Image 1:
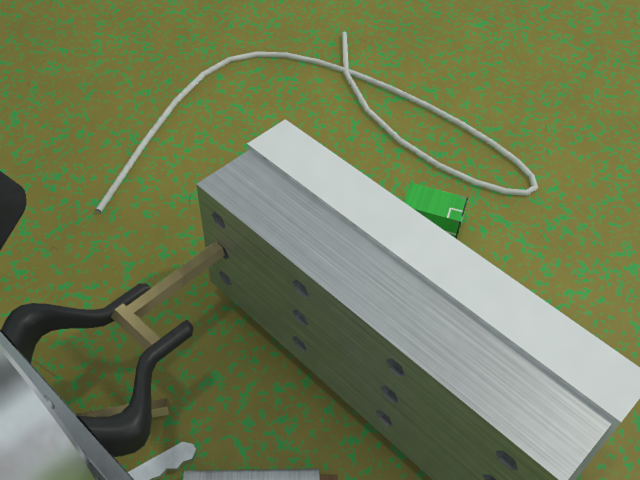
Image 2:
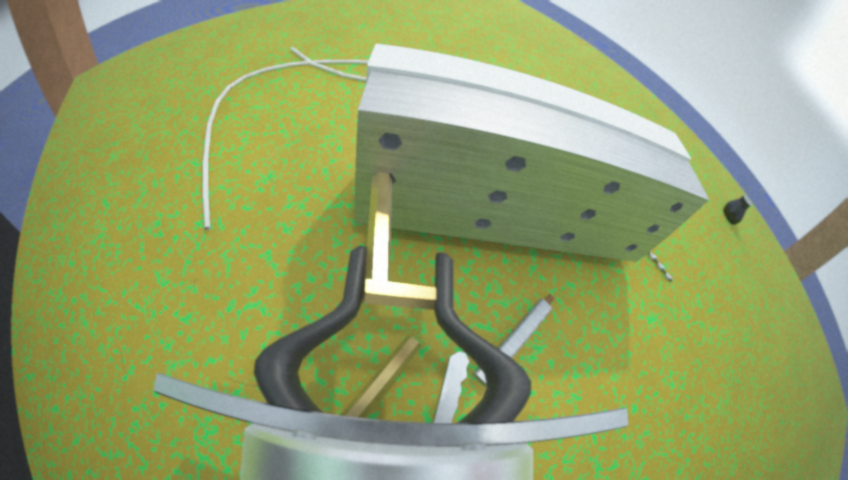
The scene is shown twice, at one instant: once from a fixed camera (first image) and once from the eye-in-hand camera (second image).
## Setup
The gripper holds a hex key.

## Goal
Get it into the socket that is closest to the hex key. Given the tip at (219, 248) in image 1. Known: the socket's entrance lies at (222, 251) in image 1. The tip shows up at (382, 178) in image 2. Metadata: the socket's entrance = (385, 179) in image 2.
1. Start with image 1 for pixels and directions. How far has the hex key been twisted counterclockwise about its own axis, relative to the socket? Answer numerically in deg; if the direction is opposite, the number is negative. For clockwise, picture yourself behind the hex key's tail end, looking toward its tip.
-8
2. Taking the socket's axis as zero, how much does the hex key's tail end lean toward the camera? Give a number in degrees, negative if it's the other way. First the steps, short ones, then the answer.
Tip at (219, 248)
50 mm back along its center line: (120, 321)
If it were straight, that would be at (116, 322)
The difference has a component of 3.2 px toward the camera
At about 0.58 px/mm, that's 3.2 / 0.58 = 5.5 mm
Its tail end leans asin(5.5 / 50) = 6° that way, so its tip points away from the camera
Answer: 6
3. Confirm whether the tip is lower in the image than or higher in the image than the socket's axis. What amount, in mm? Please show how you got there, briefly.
Tip at (219, 248), socket at (222, 251)
Gap along the axis ≈ 0.5 mm
Pushed straight in, it lands at (220, 248)
Its miss has a component of 3.6 px up in the image
Scale that way ≈ 2.48 px/mm
Offset = 3.6 / 2.48 = 1.5 mm
Answer: Higher, 1.5 mm
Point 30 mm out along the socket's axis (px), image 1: (162, 293)
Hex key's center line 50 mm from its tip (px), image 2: (377, 300)
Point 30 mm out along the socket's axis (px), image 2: (375, 247)
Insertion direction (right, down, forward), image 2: [0.04, -0.84, 0.54]
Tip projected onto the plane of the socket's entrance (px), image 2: (382, 177)
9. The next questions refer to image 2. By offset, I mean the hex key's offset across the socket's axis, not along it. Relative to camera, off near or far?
Near
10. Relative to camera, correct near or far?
Far
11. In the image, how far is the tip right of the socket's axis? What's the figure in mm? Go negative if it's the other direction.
-1.2
